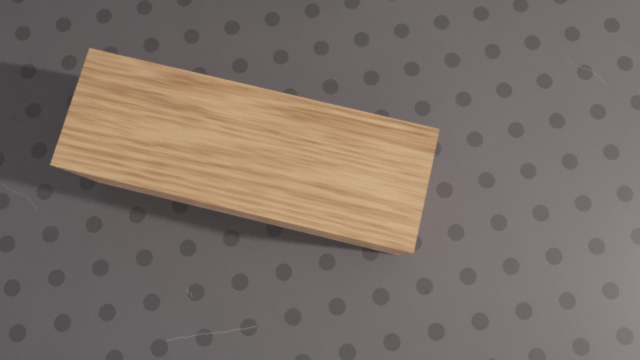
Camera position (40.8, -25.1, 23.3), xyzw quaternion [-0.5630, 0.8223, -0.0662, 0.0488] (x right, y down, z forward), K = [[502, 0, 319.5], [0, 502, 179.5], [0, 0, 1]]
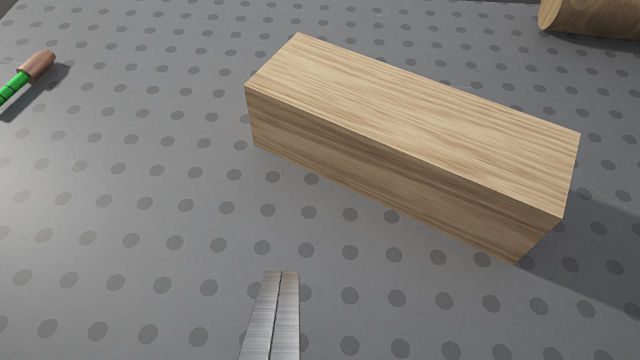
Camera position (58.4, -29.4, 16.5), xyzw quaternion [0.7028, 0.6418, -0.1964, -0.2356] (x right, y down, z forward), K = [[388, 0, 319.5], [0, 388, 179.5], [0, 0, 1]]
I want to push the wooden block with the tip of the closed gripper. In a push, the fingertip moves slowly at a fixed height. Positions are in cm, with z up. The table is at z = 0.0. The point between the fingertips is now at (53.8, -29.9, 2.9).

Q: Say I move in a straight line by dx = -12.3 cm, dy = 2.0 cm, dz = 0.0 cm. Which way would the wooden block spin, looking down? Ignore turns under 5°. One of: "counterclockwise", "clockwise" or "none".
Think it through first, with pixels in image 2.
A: The push goes from (282, 298) to (308, 71).
In image 2, it goes mostly up.
The center of mass is at (397, 140). Projected to the push's height, it's at (400, 129).
The push's line passes left of the center of mass.
Pushing up, left of the center of mass, turns it clockwise.
Answer: clockwise

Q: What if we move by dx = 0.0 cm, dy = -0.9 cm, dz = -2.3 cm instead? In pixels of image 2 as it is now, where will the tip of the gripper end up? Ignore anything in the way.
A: (262, 320)

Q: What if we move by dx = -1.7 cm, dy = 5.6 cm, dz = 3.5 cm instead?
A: (449, 191)
